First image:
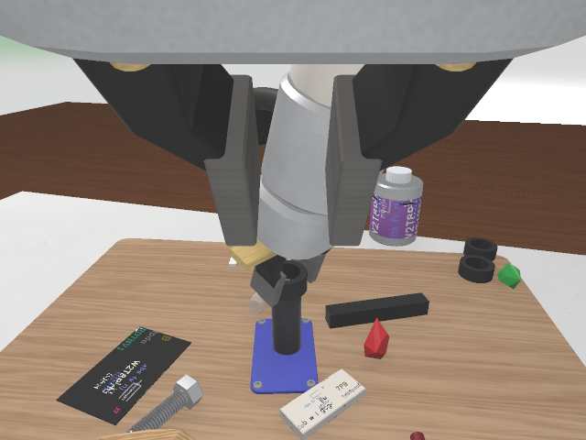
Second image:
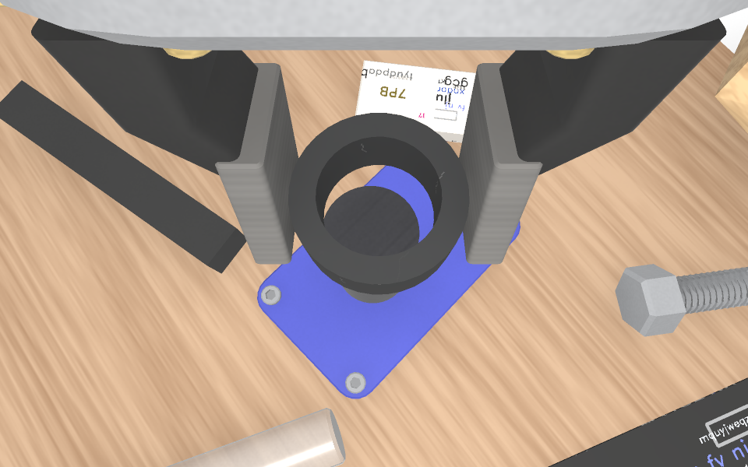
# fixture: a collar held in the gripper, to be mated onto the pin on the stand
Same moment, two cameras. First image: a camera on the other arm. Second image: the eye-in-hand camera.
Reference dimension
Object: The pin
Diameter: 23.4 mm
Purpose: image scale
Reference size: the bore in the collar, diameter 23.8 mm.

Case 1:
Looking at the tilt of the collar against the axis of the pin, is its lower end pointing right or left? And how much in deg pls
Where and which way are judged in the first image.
0°
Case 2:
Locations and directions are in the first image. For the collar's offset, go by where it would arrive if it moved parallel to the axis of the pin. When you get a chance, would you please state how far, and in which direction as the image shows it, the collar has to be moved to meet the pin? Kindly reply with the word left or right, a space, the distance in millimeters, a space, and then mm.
right 1.0 mm
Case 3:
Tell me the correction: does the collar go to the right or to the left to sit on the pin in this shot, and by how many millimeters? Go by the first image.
To the right, 1.0 millimeters
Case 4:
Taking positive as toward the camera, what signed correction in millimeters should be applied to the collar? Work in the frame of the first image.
-1.8 mm
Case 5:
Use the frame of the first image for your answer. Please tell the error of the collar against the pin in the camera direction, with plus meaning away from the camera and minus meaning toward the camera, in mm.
-1.8 mm
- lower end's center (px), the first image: (284, 287)
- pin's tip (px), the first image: (286, 298)
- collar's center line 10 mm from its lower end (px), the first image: (284, 276)
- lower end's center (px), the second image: (378, 216)
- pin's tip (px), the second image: (370, 231)
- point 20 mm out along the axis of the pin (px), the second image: (368, 206)
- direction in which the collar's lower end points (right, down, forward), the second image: [0.00, 0.25, 0.97]
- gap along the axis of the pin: 11.1 mm
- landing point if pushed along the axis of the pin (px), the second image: (378, 229)
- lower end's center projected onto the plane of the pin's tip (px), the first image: (284, 299)
